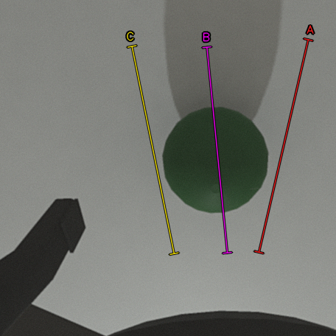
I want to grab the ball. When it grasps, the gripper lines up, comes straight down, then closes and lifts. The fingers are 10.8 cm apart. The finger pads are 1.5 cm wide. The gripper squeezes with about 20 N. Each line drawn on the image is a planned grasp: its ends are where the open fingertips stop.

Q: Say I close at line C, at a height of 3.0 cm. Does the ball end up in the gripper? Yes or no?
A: No
